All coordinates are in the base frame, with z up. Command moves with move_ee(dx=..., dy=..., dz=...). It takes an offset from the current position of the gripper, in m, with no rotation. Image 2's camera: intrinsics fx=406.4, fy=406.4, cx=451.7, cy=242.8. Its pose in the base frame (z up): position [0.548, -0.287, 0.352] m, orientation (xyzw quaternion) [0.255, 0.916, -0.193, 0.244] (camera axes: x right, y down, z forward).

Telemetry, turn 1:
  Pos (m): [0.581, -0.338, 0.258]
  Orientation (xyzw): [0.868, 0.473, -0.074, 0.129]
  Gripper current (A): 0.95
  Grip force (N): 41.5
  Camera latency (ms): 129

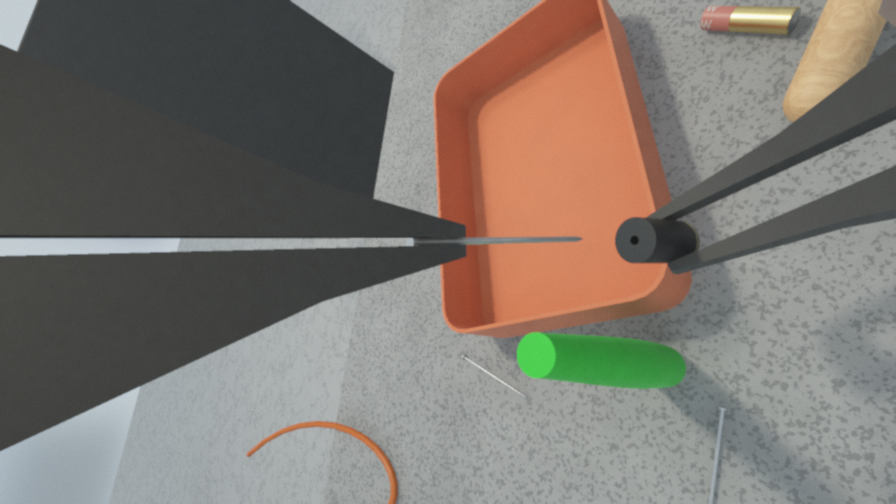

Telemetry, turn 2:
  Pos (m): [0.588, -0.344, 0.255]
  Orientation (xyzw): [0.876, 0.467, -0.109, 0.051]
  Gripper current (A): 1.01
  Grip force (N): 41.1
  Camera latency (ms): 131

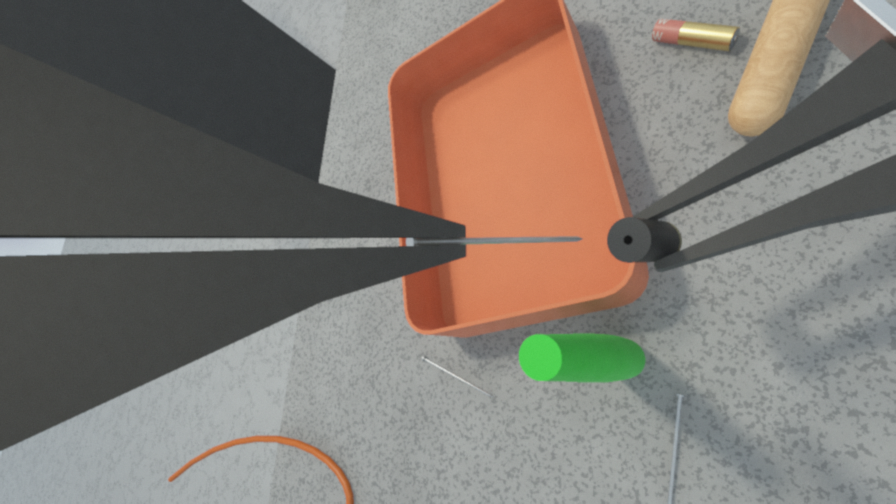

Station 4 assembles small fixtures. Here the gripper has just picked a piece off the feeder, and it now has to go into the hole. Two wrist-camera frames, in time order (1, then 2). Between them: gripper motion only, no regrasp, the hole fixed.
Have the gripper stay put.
move_ee(dx=0.000, dy=0.000, dz=0.000)

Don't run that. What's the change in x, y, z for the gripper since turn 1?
[0.007, -0.006, -0.003]

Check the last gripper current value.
1.01 A
